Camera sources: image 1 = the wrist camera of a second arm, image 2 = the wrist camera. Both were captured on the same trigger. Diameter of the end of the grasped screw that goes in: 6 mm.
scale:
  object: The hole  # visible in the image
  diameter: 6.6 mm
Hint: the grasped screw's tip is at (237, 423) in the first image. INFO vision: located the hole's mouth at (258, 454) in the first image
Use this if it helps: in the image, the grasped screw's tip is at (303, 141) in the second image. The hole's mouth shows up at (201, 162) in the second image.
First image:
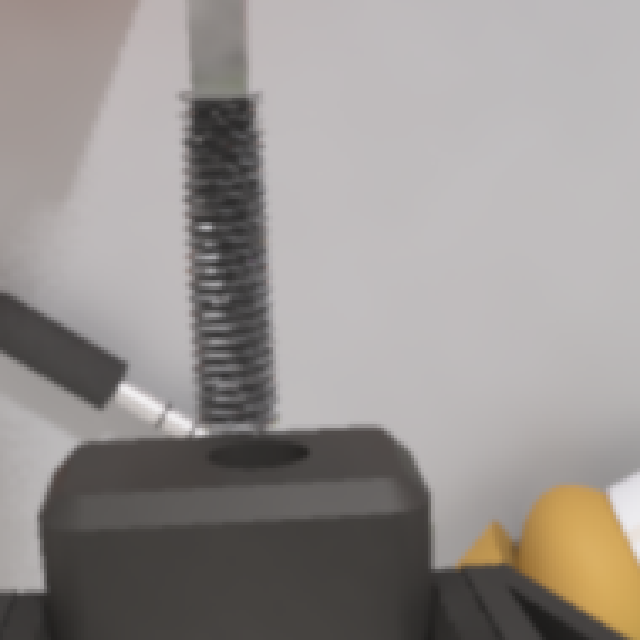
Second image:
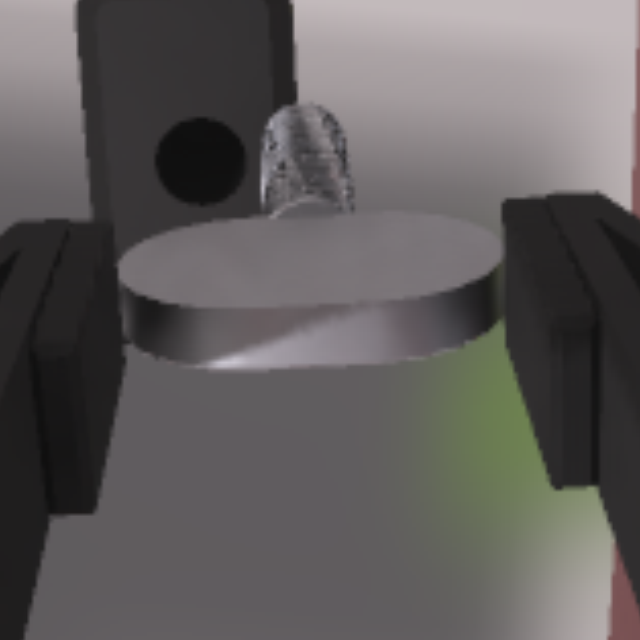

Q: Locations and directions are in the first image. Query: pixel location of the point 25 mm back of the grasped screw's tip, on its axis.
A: (218, 57)

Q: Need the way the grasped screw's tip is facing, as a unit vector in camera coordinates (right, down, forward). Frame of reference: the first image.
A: [0.05, 0.96, 0.26]

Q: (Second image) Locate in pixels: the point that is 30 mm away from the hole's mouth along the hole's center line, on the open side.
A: (179, 313)

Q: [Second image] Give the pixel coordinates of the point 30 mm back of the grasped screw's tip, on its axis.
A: (311, 288)

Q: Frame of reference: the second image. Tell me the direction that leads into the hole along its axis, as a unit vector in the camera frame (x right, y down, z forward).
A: [-0.04, -0.21, 0.98]

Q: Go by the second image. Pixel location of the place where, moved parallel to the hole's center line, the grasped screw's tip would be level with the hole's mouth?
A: (303, 140)

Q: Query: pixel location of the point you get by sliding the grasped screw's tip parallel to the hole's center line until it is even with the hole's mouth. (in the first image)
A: (237, 425)

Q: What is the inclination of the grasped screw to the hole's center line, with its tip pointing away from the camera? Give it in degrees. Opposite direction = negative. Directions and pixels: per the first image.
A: 0

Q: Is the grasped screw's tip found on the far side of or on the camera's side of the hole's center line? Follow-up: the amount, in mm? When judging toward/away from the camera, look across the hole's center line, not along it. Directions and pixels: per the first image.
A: Far side, 7.4 mm

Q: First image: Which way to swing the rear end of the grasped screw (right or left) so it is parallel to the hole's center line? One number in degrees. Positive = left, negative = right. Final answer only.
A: 0
